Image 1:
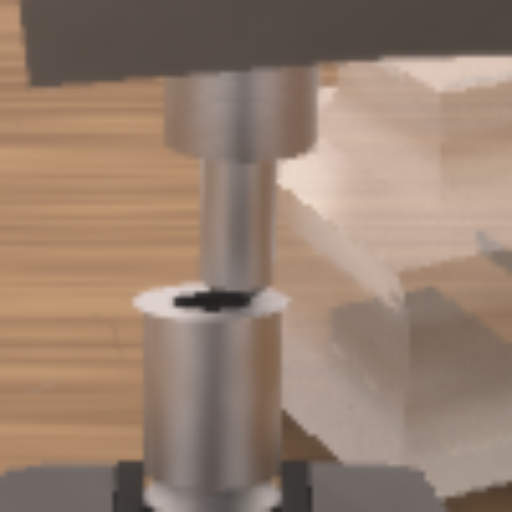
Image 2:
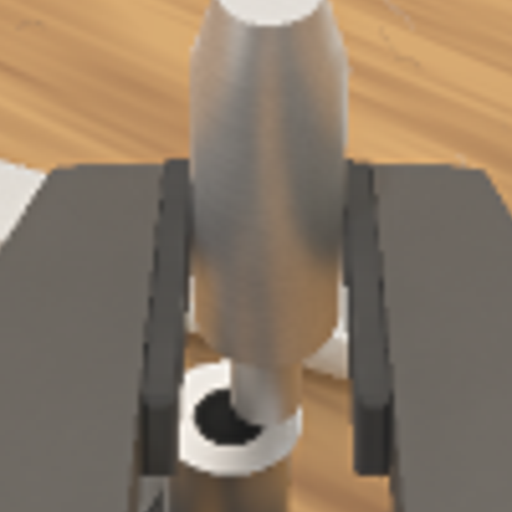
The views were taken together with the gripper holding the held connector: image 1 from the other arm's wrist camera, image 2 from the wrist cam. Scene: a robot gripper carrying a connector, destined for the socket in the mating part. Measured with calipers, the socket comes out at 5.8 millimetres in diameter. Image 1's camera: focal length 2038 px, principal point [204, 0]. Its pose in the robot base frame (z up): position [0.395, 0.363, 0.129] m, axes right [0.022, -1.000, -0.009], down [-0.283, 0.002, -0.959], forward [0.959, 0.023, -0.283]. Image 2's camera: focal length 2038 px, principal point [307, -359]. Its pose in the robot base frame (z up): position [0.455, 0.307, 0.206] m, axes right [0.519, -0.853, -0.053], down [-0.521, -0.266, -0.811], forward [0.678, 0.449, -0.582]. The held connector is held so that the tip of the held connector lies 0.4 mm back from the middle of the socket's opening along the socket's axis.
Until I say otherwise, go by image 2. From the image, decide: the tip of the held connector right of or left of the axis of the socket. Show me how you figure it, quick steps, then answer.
Tip at [266, 402], socket at [230, 416]
Gap along the axis ≈ 0.4 mm
Pushed straight in, it lands at [266, 406]
Its miss has a component of 34.9 px right
Scale that way ≈ 13.06 px/mm
Offset = 34.9 / 13.06 = 2.7 mm
=> right

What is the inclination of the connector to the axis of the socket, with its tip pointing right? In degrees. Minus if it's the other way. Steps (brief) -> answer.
Tip at [266, 402]
30 mm back along its center line: [268, 121]
If it were straight, that would be at [284, 88]
The difference has a component of 14.1 px left
At about 14.37 px/mm, that's 14.1 / 14.37 = 1.0 mm
Its rear end leans asin(1.0 / 30) = 2° that way, so its tip points right
=> 2

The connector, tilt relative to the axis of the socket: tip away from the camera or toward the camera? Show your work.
If it were straight, the connector would be seen about 44° from end-on
It's seen about 37° from end-on
Its rear end leans 44 - 37 = 7° toward the camera, so its tip points away from the camera
=> away

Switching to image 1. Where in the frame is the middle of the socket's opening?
[211, 302]

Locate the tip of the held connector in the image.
[235, 289]

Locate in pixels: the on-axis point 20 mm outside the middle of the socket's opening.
[210, 20]

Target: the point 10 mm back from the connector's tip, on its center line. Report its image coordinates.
[239, 154]

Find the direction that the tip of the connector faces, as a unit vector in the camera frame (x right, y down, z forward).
[-0.02, 0.98, 0.20]

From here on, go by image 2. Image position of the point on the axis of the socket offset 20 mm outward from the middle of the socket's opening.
[240, 213]

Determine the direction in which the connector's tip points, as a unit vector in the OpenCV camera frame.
[-0.02, 0.84, 0.53]

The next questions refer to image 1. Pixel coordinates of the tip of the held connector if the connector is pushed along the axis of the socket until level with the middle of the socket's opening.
[236, 294]
